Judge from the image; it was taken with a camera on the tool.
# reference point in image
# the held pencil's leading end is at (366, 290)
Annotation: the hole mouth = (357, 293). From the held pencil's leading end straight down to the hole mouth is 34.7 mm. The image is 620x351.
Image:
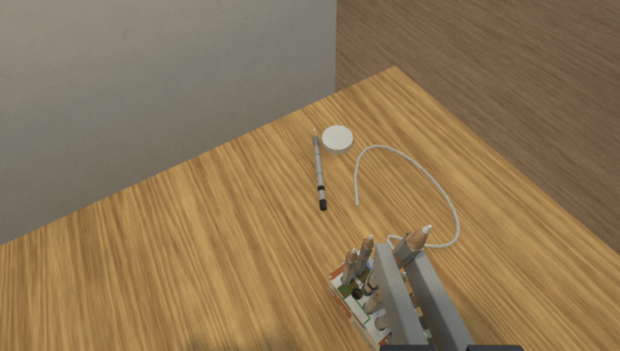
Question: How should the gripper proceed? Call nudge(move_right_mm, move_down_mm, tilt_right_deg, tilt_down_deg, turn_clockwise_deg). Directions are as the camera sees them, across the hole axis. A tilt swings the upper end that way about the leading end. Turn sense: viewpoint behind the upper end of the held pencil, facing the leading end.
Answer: nudge(-4.2, -2.9, -3, 0, 0)
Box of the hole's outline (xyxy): [351, 287, 362, 299]
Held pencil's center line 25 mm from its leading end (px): (372, 284)
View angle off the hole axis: 10.4°
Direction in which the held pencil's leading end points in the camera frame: [0.00, 0.52, 0.85]
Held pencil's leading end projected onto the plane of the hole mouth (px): (362, 297)
